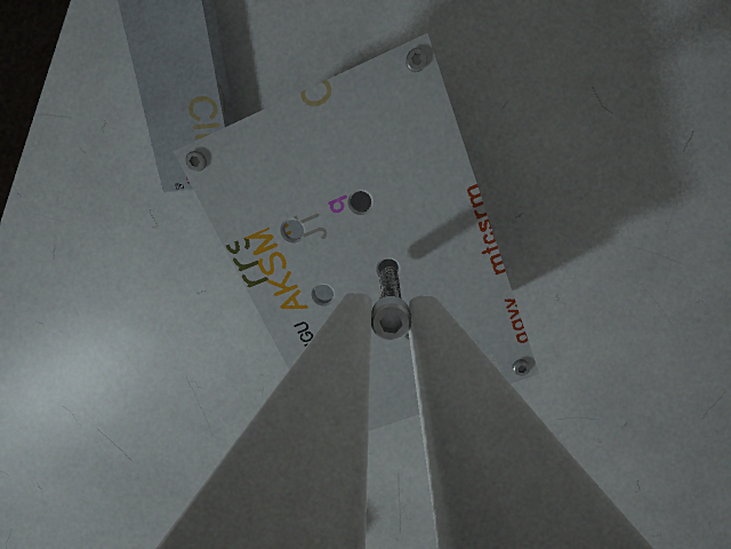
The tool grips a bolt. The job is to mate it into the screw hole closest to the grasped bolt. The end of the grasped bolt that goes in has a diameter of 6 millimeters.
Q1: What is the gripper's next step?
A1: It's lined up and straight, so push it straight in.
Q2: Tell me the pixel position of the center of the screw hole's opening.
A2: (388, 269)
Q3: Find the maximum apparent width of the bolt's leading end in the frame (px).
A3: 18 px
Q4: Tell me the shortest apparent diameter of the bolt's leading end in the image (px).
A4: 17 px
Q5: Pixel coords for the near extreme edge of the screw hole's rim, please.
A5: (387, 259)
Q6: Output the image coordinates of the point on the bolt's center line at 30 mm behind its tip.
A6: (390, 311)
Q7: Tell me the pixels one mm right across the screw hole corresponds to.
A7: 2.9
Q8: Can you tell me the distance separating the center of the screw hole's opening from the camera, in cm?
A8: 12.8 cm
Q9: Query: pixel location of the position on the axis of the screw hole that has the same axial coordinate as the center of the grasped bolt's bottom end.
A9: (389, 275)
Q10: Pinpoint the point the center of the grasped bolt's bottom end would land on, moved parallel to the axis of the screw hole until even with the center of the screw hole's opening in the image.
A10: (388, 268)
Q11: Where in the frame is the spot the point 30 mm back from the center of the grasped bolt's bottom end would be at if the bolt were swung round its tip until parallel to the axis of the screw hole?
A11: (393, 311)
